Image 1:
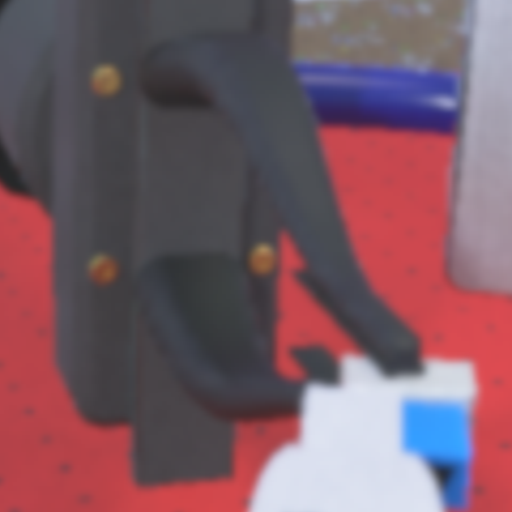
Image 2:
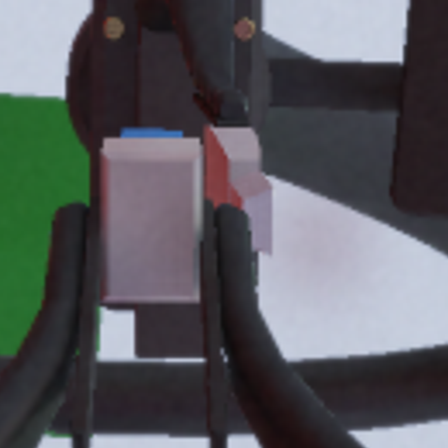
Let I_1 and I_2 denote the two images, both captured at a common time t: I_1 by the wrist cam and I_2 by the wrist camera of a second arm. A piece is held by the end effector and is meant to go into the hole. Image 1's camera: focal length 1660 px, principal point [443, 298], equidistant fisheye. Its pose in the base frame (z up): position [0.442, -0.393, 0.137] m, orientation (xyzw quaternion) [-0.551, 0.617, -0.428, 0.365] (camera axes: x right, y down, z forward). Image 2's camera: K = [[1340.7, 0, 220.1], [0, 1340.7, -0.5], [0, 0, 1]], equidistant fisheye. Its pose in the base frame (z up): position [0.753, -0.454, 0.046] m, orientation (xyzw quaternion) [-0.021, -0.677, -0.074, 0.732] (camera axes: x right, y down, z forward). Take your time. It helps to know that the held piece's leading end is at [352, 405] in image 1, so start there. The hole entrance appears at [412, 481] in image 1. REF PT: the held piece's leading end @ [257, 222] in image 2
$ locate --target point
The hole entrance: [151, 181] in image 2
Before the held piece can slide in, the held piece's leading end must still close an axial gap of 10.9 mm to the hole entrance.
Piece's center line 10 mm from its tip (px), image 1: [350, 454]
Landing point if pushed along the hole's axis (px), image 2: [264, 243]
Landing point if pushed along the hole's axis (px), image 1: [351, 364]
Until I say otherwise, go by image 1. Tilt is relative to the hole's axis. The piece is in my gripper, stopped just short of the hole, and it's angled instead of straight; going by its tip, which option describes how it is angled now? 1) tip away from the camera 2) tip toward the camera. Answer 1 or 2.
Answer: 2
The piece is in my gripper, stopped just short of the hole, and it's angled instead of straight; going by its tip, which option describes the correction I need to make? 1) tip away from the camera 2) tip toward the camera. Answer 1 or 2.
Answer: 1
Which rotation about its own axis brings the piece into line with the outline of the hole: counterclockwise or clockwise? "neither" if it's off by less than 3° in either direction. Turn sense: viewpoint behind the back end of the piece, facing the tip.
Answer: neither
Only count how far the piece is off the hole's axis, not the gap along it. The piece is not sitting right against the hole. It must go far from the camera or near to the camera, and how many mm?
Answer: Far from the camera, by 14.2 mm.
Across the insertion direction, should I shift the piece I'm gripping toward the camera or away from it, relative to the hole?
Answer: I should shift it away from the camera.
